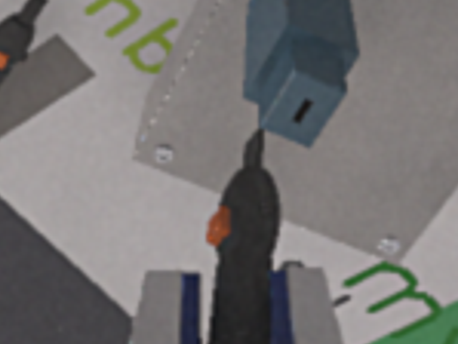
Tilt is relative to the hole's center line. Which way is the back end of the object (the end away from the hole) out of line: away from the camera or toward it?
Away from the camera
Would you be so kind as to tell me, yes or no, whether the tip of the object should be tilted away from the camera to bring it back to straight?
Yes
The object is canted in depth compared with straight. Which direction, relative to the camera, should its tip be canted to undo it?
Away from the camera
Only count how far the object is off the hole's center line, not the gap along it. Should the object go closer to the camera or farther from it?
Farther
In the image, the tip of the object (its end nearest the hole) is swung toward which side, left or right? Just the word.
right
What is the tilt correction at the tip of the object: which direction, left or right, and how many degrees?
Left, 2°
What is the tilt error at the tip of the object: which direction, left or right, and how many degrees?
Right, 2°
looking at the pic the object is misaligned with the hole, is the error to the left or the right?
to the left
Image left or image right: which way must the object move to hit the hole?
Image right
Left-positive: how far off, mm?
7 mm
